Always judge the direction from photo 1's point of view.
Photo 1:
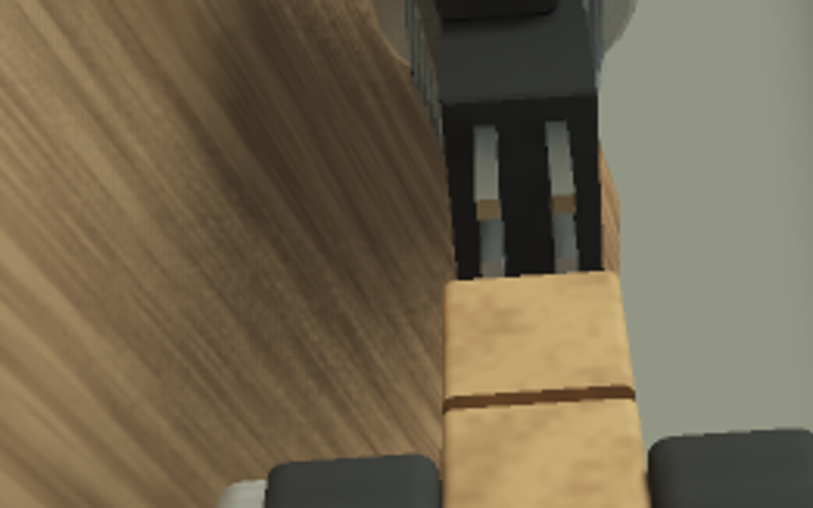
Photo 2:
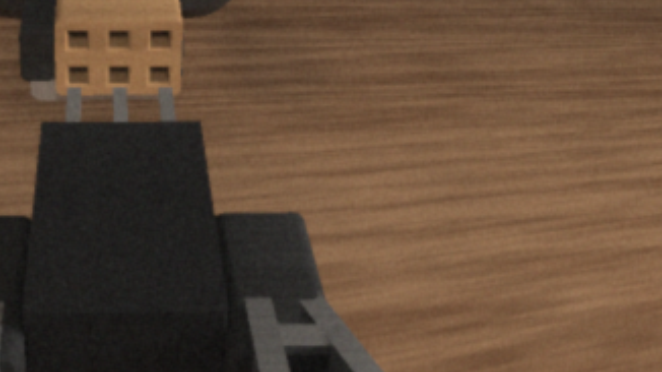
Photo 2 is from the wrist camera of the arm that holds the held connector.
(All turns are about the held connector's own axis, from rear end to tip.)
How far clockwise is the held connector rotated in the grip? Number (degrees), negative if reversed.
0
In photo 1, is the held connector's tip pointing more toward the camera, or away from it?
Toward
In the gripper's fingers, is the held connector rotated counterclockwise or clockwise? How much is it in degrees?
0 degrees
